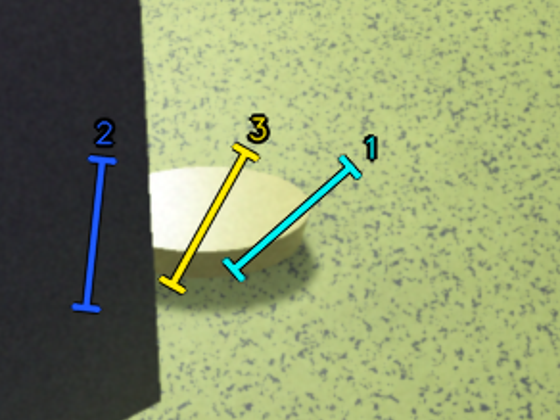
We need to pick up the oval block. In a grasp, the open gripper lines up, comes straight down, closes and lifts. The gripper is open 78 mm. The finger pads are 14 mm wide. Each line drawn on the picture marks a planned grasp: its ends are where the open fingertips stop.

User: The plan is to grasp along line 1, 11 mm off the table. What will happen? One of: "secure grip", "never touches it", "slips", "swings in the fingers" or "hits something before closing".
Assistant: hits something before closing
